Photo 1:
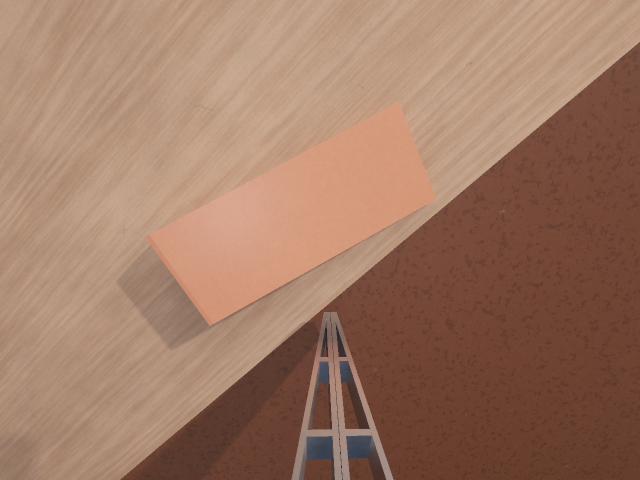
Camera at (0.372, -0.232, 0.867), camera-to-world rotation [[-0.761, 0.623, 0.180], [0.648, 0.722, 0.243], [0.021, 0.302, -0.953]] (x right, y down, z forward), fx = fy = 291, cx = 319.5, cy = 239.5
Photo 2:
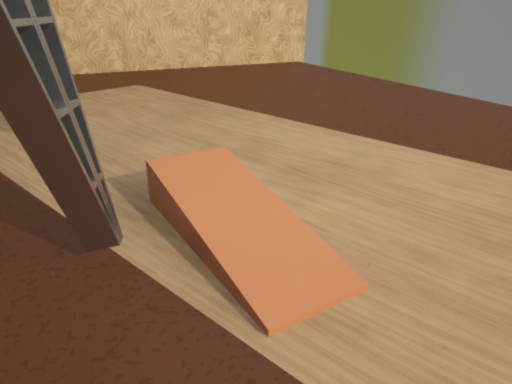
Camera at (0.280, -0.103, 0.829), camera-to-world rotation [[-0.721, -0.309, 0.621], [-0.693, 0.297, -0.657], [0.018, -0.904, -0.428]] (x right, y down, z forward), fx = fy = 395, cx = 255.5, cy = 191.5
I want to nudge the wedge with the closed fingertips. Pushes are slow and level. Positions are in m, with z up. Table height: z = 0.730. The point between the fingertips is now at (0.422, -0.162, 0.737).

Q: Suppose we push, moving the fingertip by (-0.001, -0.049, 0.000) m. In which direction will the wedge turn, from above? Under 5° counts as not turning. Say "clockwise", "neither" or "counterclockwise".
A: clockwise

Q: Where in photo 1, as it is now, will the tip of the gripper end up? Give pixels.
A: (265, 252)
